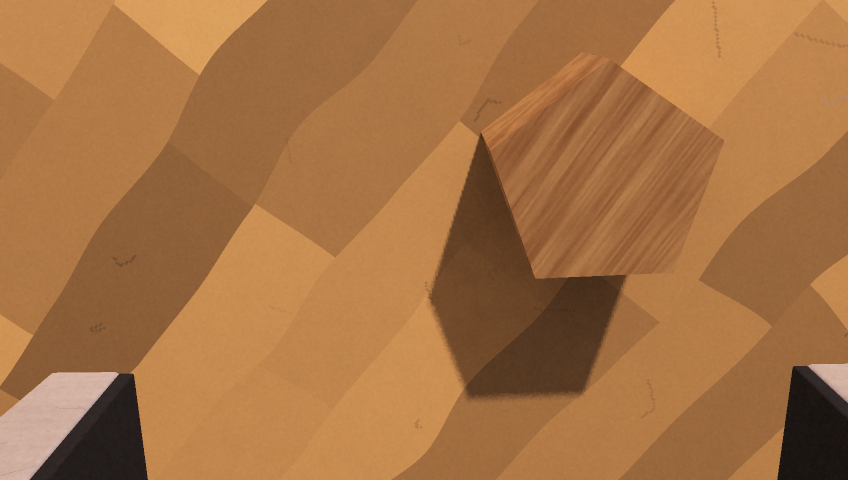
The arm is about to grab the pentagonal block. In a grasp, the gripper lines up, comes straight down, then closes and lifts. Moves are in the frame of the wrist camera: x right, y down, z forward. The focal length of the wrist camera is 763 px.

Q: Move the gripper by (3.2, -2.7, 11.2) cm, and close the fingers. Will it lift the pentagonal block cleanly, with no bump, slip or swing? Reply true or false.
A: true

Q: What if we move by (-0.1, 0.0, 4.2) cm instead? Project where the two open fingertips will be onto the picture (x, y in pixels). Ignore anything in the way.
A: (221, 380) and (666, 375)

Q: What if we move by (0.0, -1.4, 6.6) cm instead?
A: (257, 293) and (636, 288)

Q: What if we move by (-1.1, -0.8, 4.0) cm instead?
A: (163, 339) and (614, 334)

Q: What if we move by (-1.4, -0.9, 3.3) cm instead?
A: (133, 337) and (609, 332)

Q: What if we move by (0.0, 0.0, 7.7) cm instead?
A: (268, 352) and (623, 348)

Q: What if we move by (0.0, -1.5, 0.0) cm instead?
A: (144, 323) and (781, 316)
